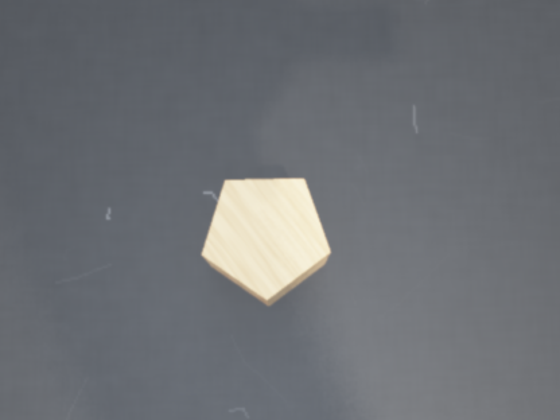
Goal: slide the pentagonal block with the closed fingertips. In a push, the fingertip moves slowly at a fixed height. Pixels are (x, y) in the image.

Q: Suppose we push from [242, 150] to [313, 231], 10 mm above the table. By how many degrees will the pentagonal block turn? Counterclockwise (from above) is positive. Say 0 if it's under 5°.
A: -33
